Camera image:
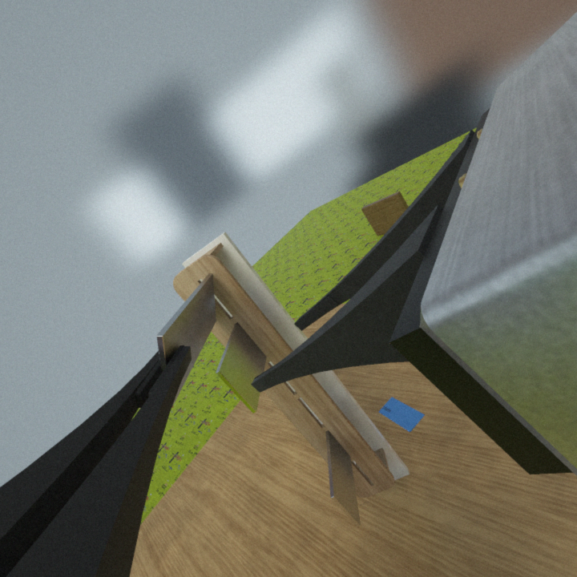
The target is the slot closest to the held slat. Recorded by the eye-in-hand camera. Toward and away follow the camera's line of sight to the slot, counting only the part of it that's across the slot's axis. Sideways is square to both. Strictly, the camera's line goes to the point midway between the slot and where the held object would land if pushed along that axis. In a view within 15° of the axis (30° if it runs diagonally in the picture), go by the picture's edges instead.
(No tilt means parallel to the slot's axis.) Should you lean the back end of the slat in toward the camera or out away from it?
away
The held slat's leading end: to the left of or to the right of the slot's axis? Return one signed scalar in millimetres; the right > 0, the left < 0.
-2
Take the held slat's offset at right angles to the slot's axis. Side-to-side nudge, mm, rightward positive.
2 mm
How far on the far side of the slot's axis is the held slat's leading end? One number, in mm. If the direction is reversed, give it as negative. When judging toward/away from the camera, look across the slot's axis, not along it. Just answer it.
-1
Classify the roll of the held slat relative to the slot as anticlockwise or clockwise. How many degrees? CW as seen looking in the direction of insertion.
clockwise, 35°
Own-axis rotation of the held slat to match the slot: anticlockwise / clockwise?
anticlockwise
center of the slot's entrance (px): [215, 299]
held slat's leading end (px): [212, 297]
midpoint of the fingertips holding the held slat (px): [178, 351]
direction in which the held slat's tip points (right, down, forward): [0.00, -0.31, 0.95]
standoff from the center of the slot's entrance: 1 mm
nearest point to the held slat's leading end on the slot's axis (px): [215, 300]
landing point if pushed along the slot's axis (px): [213, 296]
